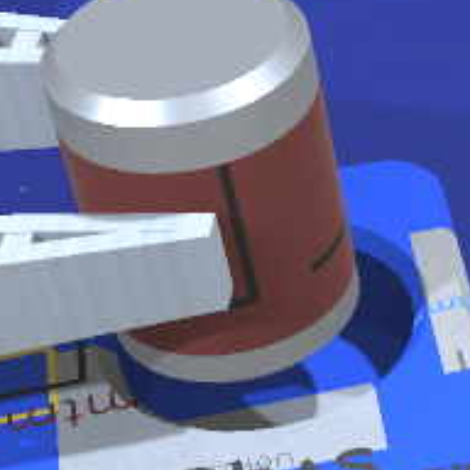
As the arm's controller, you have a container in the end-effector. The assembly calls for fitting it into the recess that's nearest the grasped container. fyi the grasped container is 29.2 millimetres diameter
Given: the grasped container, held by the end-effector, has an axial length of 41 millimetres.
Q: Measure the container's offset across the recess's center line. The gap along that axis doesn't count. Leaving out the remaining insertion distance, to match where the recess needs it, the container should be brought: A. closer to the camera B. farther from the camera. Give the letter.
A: A

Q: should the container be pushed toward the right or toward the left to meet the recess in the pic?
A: toward the right

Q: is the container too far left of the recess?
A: yes
